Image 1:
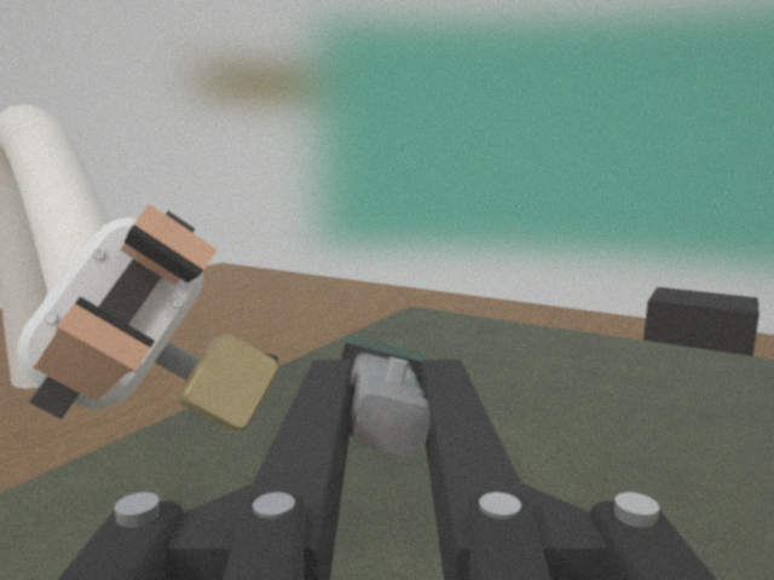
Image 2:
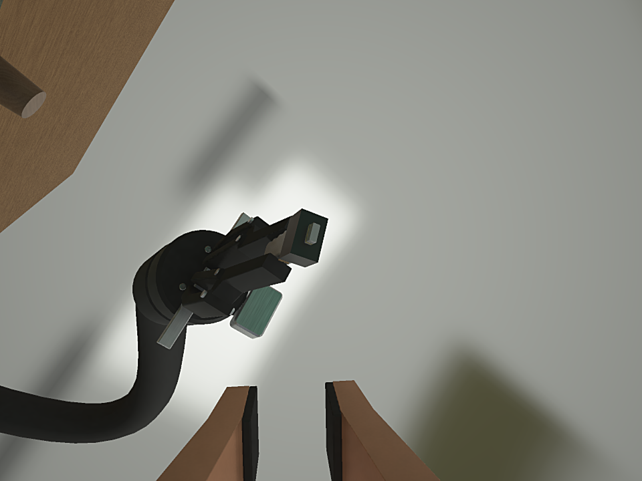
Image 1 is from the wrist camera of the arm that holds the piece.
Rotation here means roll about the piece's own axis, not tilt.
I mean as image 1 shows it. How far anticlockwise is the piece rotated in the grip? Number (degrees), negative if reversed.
-14.7

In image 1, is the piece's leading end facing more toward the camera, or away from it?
Away

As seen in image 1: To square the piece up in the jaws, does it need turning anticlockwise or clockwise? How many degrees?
14.7 degrees anticlockwise

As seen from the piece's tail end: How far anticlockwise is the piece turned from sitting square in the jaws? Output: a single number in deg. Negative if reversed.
-14.7

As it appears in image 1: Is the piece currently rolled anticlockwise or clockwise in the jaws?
Clockwise
